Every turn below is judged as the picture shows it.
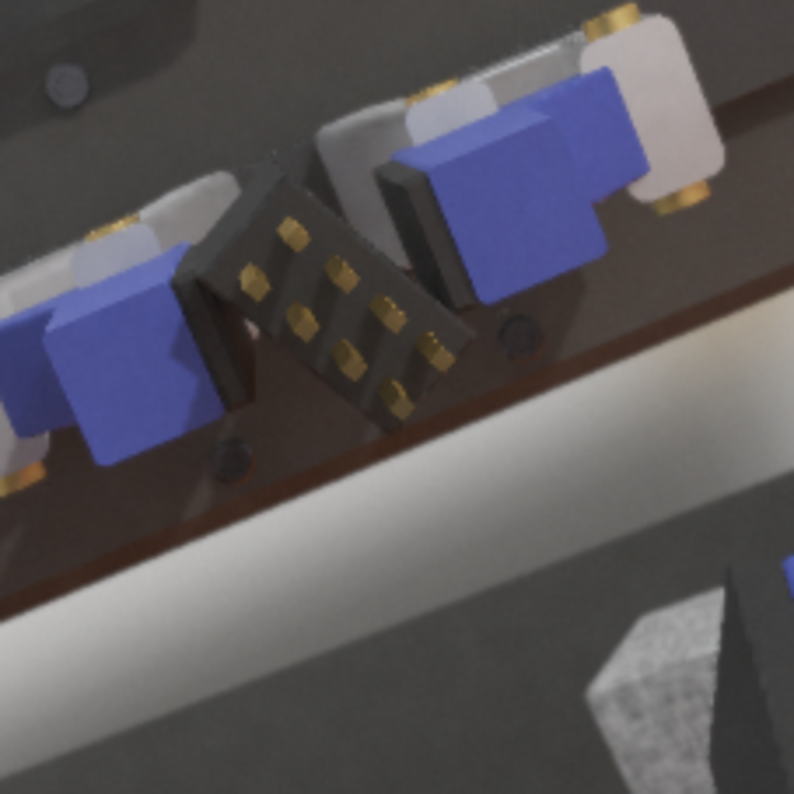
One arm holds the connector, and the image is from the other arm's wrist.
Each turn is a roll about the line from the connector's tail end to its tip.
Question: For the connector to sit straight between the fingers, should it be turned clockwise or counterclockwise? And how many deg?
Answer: 27 degrees clockwise
